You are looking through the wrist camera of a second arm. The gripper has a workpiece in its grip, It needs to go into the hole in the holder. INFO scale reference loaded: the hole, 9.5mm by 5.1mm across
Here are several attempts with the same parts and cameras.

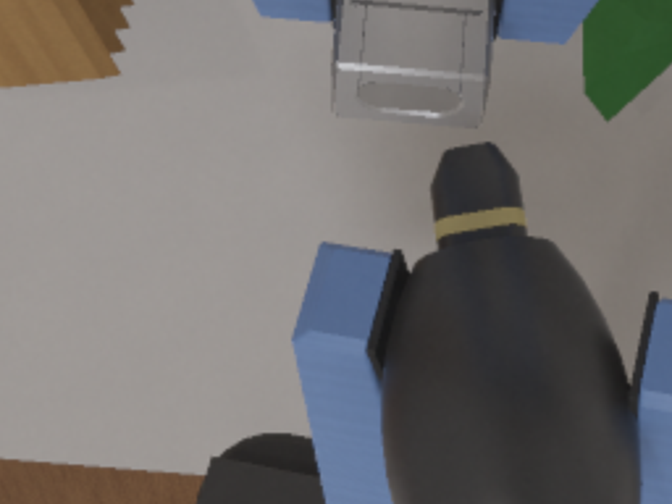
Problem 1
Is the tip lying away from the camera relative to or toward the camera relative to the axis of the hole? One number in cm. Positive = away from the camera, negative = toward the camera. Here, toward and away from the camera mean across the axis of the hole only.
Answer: 0.13
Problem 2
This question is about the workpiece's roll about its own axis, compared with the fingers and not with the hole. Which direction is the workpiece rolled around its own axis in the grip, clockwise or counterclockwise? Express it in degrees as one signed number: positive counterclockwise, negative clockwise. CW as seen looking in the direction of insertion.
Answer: 0
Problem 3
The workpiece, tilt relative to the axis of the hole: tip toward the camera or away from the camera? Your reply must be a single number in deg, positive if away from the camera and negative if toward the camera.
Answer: -2
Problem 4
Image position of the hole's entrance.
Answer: (409, 99)

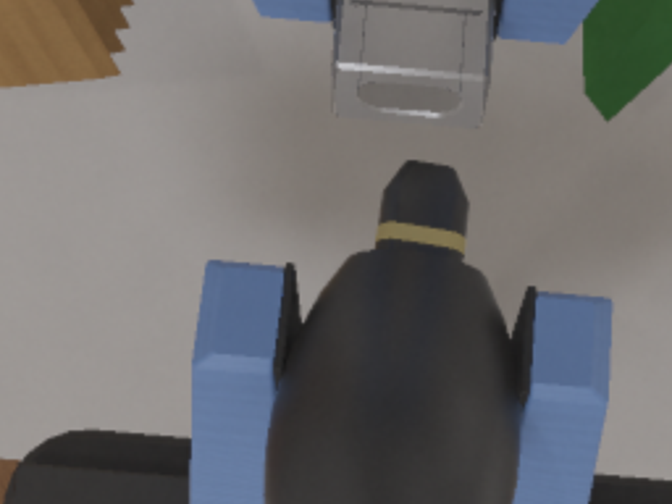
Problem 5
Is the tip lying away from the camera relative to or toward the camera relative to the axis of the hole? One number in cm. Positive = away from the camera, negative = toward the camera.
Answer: 0.44
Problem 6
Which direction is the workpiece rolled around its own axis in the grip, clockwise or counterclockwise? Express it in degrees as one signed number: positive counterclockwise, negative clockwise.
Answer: -5
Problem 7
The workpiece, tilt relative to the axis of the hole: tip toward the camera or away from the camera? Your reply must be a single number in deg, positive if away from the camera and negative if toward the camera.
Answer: 0
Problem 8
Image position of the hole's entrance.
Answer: (409, 99)

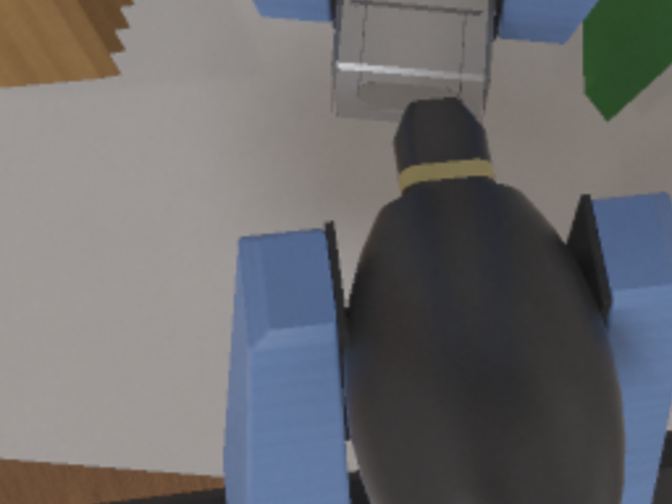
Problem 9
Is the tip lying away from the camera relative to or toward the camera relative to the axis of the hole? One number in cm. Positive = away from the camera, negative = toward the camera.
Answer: -0.42
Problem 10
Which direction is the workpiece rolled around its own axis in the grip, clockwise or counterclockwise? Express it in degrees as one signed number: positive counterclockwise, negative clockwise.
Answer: 0
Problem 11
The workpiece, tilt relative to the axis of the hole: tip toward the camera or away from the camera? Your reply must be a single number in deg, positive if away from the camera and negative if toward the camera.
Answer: 4
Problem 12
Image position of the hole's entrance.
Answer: (409, 99)

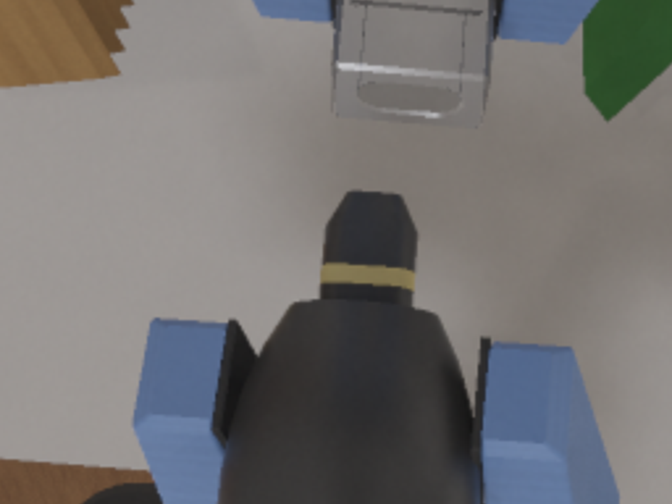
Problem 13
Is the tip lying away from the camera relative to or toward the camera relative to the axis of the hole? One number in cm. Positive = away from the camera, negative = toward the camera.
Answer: -0.10
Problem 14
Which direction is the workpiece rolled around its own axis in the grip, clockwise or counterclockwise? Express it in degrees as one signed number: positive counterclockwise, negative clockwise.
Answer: -3
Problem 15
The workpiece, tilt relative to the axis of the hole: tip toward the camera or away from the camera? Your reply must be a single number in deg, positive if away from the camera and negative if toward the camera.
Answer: -9
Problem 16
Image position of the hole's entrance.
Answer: (409, 99)
